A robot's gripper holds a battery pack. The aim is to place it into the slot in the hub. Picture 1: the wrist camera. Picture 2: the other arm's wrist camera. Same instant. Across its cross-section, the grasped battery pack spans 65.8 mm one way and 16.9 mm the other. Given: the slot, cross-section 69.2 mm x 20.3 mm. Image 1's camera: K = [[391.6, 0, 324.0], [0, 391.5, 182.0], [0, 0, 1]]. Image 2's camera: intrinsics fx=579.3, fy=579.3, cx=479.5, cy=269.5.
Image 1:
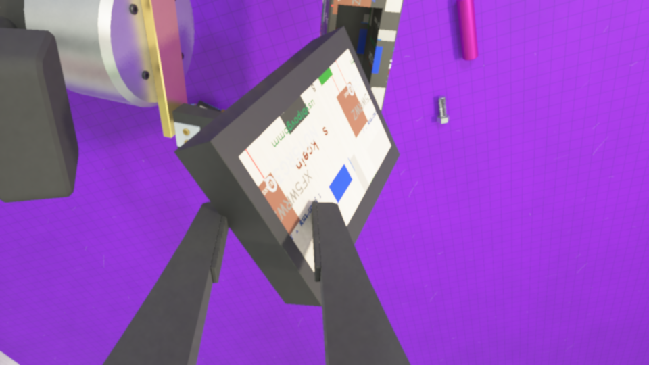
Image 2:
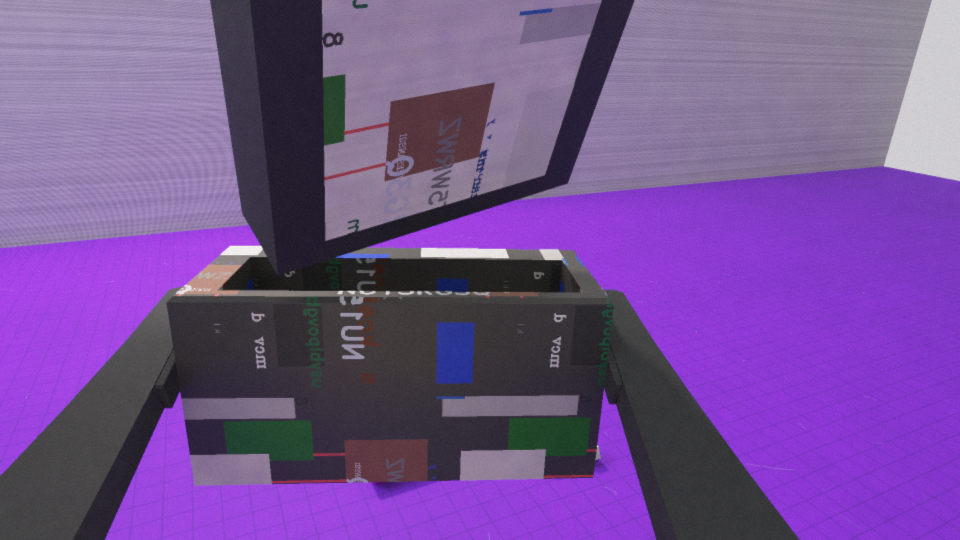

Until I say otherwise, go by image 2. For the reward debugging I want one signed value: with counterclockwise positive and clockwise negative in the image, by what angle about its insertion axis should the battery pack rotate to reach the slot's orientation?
-33°
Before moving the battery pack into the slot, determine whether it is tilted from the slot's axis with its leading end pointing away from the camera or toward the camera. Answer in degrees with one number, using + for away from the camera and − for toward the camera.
28
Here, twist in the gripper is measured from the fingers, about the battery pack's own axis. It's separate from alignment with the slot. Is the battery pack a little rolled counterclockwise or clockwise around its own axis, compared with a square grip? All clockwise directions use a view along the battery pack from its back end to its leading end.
Counterclockwise
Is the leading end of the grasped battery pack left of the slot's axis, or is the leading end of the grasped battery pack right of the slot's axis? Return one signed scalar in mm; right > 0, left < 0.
2.9
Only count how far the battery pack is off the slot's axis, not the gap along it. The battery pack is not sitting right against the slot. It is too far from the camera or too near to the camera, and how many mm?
Too far from the camera, by 2.5 mm.
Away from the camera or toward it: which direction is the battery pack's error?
Away from the camera.
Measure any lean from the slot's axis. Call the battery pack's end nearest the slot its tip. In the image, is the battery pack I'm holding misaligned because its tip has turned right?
No
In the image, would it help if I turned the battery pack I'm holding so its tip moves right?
Yes
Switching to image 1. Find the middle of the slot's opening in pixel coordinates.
(350, 80)
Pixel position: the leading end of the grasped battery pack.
(358, 99)
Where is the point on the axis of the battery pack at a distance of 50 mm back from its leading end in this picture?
(312, 159)
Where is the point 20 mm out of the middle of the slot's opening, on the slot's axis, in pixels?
(355, 97)
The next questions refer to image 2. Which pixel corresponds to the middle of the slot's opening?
(407, 273)
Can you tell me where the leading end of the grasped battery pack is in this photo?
(421, 197)
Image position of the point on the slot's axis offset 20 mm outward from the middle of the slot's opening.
(406, 177)
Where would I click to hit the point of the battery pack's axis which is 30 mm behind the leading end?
(441, 58)
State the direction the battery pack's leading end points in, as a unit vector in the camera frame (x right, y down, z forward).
[-0.18, 0.68, 0.71]
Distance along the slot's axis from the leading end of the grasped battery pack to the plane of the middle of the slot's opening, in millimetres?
15.5 mm
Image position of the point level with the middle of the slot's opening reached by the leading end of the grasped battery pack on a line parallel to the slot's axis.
(421, 269)
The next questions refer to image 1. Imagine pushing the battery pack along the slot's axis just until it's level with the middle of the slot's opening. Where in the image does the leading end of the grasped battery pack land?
(354, 86)
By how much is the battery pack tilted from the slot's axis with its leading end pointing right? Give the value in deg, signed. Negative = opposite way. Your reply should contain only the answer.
28
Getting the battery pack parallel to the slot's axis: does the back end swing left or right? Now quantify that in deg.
Right, 28 deg
